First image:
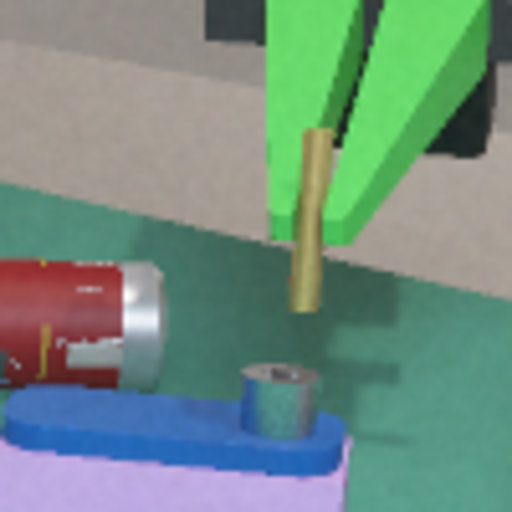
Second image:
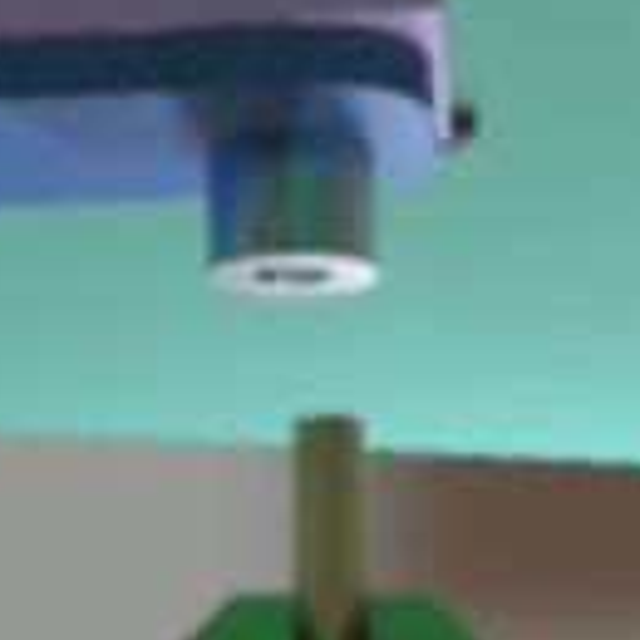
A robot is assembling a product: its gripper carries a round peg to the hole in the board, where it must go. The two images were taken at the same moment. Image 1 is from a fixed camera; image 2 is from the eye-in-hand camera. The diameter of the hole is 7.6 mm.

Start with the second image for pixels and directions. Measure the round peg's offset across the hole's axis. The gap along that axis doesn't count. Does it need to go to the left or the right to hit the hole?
left
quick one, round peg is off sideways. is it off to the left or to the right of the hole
to the right
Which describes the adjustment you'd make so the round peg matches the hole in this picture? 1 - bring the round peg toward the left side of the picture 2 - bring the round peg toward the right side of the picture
1
